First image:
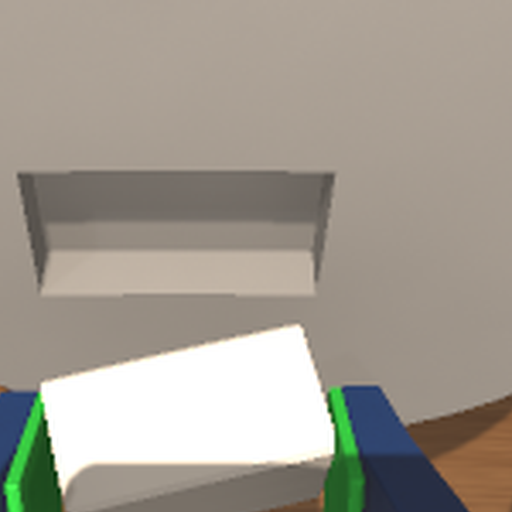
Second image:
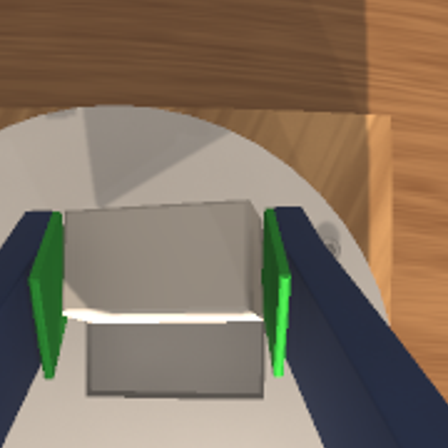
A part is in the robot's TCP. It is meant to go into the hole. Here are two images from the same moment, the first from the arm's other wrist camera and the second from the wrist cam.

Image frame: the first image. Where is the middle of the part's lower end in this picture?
(172, 380)

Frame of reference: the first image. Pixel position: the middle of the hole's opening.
(176, 236)

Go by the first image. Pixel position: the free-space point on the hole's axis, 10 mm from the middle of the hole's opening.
(175, 286)

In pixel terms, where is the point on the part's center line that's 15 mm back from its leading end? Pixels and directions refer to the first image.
(194, 466)

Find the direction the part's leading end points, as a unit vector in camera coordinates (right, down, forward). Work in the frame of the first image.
[-0.25, -0.92, 0.31]

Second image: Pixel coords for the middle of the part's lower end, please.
(178, 274)

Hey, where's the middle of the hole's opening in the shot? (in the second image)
(175, 344)

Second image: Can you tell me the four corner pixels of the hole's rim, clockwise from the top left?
(86, 286), (266, 289), (263, 399), (85, 396)

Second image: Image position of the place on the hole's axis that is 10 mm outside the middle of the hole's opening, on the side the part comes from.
(174, 348)

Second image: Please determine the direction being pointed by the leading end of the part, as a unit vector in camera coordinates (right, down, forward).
[0.22, 0.16, 0.96]

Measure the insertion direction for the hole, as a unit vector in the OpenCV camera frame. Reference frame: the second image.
[-0.01, 0.00, 1.00]

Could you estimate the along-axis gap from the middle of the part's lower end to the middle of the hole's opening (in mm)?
15

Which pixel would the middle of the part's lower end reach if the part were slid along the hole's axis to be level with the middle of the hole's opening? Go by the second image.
(179, 274)

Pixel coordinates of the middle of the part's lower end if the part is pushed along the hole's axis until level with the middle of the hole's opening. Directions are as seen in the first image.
(174, 307)

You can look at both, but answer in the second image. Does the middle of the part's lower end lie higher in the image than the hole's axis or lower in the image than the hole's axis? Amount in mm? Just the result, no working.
18 mm higher

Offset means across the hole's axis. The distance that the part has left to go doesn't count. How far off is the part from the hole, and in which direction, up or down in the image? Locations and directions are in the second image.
18 mm up

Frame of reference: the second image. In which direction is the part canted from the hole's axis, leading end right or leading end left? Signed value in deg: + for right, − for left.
+14

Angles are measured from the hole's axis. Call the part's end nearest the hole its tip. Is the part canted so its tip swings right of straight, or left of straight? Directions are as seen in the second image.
Right

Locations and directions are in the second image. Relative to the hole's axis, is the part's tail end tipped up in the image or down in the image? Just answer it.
Up

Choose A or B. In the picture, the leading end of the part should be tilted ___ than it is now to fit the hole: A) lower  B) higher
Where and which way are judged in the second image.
B

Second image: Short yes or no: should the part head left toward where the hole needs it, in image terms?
Yes

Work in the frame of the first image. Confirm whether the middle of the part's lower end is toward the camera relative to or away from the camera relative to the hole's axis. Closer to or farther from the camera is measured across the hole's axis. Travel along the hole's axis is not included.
Away
